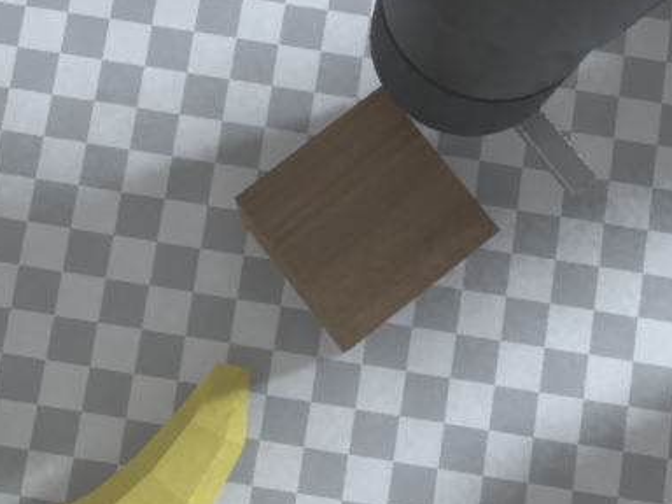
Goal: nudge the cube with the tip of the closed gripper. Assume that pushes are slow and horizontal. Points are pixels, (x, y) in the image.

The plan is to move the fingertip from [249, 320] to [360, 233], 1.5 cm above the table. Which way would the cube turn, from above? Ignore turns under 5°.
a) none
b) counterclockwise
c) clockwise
a
